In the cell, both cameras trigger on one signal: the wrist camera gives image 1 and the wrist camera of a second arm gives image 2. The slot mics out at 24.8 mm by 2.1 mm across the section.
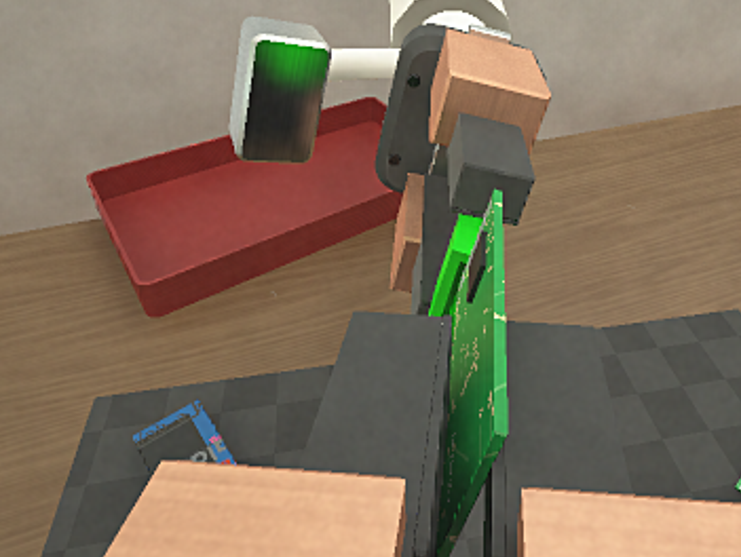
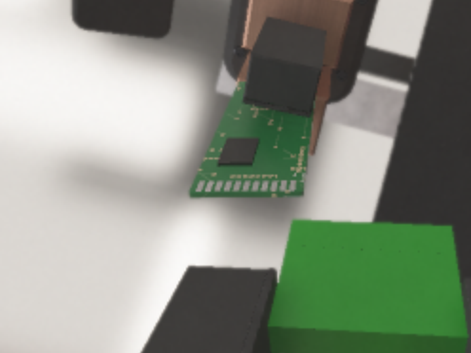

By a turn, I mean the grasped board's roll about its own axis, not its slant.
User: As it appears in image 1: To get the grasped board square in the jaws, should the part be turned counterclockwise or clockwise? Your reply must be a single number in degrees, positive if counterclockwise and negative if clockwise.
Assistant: 14.9
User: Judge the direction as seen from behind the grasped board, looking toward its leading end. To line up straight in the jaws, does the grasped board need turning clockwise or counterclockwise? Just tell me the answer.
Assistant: counterclockwise
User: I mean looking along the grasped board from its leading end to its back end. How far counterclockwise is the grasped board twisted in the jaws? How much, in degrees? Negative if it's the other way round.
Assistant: 14.9
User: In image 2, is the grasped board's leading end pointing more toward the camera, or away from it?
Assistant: toward
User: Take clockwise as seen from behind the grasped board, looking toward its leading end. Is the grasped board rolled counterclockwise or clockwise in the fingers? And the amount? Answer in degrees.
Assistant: 14.9° clockwise
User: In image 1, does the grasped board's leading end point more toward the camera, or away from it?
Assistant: away
